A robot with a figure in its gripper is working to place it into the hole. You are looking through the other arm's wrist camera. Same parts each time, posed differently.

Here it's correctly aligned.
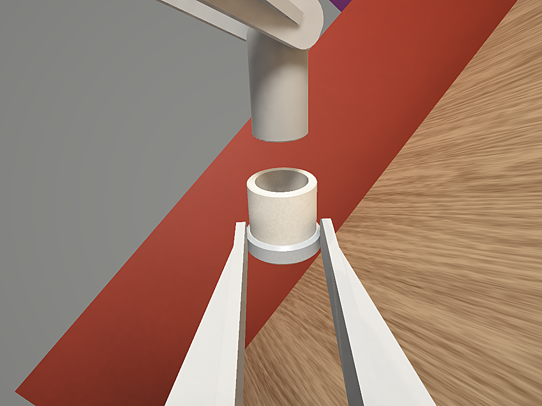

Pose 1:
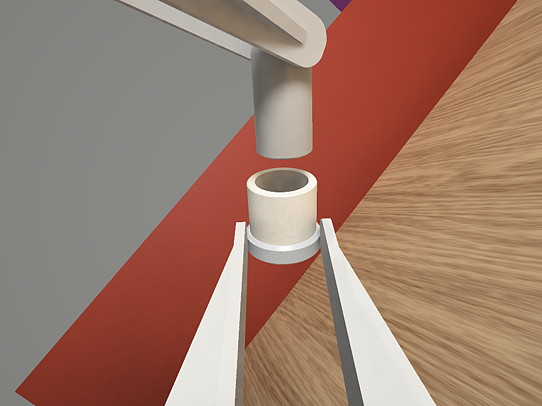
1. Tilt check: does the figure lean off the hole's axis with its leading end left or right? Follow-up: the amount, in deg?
1 deg right

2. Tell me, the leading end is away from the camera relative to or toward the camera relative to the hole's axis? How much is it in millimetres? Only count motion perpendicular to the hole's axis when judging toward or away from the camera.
2.1 mm toward

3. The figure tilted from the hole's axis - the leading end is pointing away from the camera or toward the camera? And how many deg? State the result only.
2 deg toward
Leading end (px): [284, 150]
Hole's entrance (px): [281, 180]
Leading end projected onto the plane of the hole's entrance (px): [285, 183]
